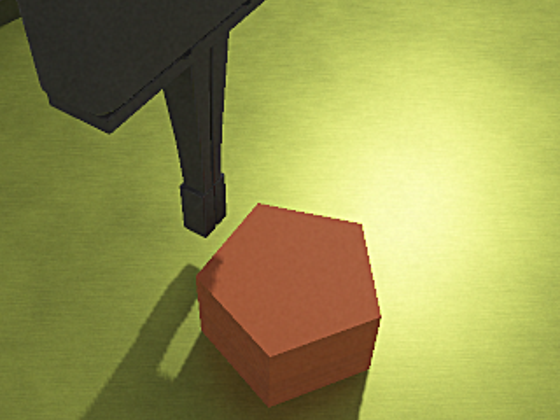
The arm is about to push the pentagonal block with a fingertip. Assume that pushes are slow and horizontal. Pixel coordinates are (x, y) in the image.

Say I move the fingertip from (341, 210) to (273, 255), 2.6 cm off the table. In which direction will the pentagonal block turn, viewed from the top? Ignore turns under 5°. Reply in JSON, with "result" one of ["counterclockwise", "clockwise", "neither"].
{"result": "counterclockwise"}
